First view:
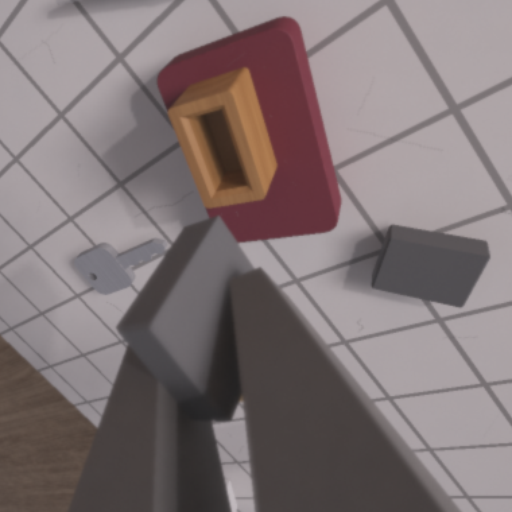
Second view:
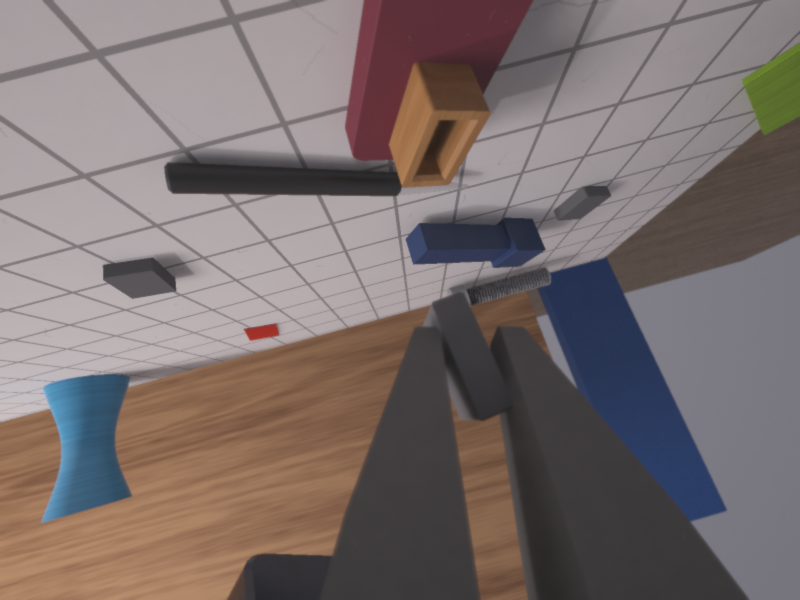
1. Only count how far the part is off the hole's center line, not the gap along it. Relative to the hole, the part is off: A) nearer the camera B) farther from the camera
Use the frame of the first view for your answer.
A
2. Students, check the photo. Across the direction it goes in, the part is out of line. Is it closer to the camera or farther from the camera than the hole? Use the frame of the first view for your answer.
Closer
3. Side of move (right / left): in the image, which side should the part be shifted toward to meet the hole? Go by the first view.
Left
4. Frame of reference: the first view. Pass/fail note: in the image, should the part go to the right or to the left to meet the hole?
To the left
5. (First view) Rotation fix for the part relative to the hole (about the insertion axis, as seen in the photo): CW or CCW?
CW
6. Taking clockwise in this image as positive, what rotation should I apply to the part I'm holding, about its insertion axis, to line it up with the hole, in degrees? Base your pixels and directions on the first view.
+13°
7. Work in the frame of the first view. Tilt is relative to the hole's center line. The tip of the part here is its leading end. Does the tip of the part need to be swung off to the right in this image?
No.
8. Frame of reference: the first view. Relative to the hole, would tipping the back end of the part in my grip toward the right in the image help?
Yes
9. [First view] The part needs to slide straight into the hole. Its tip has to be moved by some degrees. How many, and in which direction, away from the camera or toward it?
5 degrees, away from the camera.
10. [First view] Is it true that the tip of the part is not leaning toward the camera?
No
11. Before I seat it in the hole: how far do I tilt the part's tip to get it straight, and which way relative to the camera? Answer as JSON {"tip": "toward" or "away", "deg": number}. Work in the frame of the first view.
{"tip": "away", "deg": 5}
